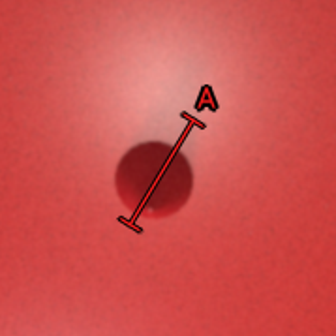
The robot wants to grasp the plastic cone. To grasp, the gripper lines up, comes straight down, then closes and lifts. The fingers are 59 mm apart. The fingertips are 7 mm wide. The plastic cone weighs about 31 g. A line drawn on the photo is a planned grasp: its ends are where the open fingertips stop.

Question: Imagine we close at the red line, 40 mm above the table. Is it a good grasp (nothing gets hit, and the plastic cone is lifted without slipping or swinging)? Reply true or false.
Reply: true
